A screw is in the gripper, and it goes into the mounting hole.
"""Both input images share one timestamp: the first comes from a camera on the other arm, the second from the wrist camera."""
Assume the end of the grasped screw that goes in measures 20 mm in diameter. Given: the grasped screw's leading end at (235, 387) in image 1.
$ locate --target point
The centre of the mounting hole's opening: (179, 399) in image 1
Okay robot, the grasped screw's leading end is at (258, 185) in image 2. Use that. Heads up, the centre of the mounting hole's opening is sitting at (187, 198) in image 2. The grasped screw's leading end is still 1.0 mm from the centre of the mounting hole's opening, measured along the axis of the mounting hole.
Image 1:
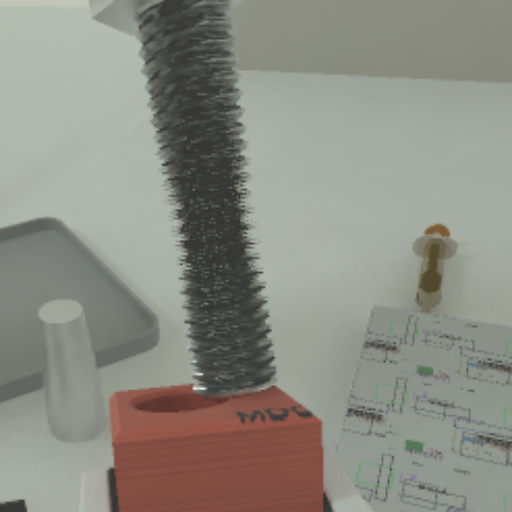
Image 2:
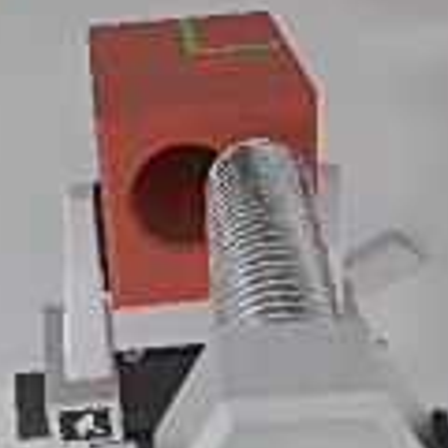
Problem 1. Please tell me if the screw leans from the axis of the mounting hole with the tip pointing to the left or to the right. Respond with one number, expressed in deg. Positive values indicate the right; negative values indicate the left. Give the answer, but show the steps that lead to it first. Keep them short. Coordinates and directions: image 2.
Tip at (258, 185)
50 mm back along its center line: (276, 315)
If it were straight, that would be at (306, 311)
The difference has a component of 29.4 px to the left
At about 6.63 px/mm, that's 29.4 / 6.63 = 4.4 mm
Its back end leans asin(4.4 / 50) = 5° that way, so its tip points to the right
Answer: 5

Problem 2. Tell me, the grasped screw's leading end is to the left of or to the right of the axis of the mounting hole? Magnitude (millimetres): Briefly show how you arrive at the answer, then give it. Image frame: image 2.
Tip at (258, 185), mounting hole at (187, 198)
Gap along the axis ≈ 1.0 mm
Pushed straight in, it lands at (257, 183)
Its miss has a component of 71.6 px to the right
Scale that way ≈ 5.3 px/mm
Offset = 71.6 / 5.3 = 13.5 mm
Answer: 13.5 mm right
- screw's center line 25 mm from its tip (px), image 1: (220, 279)
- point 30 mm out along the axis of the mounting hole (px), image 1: (169, 265)
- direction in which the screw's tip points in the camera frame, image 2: [0.02, -0.53, 0.85]
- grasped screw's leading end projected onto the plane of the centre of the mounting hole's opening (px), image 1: (236, 391)

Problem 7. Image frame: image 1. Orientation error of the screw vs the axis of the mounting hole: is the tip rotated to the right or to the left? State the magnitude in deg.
5 deg right

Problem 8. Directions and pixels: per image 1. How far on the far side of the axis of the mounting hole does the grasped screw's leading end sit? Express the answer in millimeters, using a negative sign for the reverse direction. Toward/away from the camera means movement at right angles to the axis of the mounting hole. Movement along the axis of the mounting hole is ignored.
3.7

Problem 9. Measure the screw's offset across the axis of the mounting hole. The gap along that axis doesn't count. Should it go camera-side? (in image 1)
Yes.
